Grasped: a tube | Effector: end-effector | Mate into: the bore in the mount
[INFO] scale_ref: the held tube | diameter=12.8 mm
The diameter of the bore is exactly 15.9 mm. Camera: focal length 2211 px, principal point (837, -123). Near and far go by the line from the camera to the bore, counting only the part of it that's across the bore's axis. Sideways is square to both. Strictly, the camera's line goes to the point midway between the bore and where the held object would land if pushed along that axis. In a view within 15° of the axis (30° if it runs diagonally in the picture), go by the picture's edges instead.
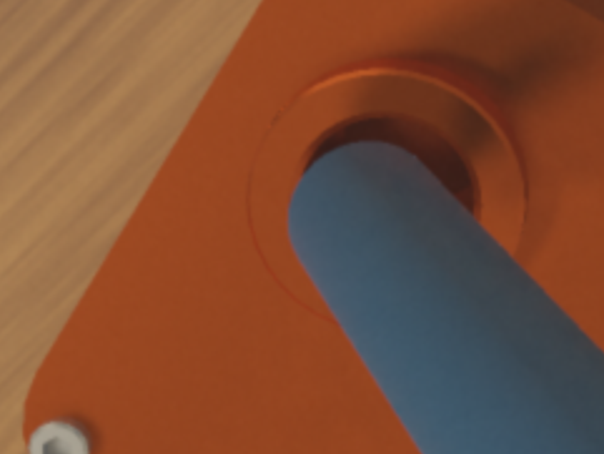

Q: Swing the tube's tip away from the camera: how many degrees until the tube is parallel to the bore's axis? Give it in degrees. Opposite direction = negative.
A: -12
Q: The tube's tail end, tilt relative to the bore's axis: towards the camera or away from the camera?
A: towards
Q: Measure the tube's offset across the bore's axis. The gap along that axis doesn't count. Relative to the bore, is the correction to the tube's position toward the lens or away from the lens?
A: Away from the lens
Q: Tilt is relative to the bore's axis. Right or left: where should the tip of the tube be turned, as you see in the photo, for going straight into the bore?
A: right
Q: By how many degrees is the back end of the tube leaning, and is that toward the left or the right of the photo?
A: 17°, toward the right.
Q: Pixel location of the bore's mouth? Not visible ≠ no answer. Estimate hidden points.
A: (385, 204)
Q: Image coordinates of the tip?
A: (364, 215)
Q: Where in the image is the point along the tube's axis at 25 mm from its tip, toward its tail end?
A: (431, 300)
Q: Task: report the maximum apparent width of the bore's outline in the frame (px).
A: 177
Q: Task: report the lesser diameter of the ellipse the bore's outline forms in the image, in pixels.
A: 167
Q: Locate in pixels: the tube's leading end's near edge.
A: (393, 145)
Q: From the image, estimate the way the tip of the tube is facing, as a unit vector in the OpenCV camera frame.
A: [-0.39, -0.11, 0.91]
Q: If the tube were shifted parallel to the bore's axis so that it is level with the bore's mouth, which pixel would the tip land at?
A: (386, 170)
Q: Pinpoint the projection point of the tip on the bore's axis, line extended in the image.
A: (362, 251)
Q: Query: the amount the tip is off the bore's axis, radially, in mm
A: 3
